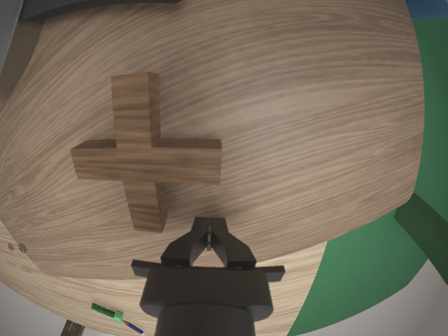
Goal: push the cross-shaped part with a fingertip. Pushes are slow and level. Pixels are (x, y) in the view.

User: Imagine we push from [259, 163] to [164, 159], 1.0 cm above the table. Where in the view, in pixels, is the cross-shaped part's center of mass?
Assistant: [141, 159]

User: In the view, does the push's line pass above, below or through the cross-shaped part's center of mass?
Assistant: Through it

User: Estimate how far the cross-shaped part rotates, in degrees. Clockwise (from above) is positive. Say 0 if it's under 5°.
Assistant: 0
